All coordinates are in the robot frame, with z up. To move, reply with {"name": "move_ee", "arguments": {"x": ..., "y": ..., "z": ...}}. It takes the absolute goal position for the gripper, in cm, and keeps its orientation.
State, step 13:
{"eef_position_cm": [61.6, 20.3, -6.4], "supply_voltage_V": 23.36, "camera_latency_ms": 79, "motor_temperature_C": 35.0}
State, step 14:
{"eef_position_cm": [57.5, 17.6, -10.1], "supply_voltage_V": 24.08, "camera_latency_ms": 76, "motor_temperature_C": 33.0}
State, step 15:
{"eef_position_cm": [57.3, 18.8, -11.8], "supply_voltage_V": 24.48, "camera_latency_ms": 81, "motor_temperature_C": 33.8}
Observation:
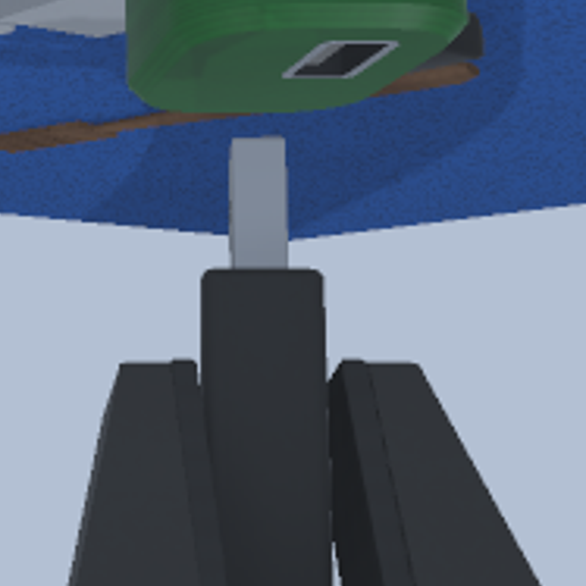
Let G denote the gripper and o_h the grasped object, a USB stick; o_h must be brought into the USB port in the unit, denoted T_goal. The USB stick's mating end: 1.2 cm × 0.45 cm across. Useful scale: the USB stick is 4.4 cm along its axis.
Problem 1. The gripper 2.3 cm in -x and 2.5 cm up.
{"name": "move_ee", "arguments": {"x": 55.0, "y": 18.8, "z": -9.3}}
